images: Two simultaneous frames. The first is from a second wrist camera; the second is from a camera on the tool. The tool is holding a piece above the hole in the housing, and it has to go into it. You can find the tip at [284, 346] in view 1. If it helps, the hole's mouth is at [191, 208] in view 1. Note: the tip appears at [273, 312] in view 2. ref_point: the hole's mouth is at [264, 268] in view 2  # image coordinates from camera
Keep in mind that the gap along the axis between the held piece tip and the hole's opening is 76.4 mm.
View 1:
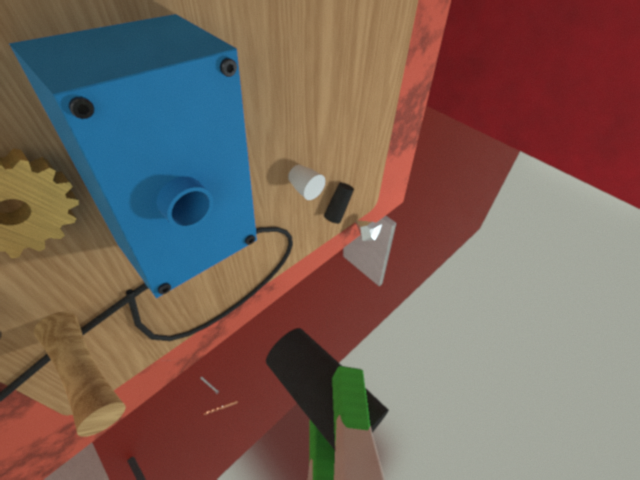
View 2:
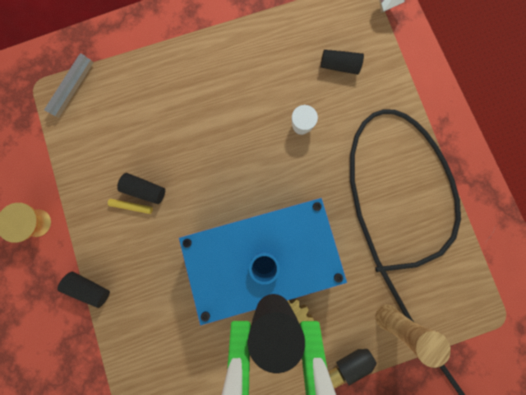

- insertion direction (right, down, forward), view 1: [-0.68, -0.57, 0.46]
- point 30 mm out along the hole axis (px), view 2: [264, 275]
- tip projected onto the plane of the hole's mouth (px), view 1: [171, 219]
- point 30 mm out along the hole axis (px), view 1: [229, 248]

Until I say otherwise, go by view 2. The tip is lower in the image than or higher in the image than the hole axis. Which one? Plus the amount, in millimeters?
lower, 8.8 mm

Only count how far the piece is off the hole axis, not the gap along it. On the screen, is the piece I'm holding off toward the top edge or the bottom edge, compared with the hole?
bottom
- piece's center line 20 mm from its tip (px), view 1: [327, 392]
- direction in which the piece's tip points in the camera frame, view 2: [0.01, 0.12, 0.99]
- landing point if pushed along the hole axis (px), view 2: [269, 281]
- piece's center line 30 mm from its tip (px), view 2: [275, 335]

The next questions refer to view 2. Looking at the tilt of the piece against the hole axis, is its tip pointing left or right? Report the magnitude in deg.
right, 1 degree

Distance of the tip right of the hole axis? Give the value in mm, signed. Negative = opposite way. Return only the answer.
3.3

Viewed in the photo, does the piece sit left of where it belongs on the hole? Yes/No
No
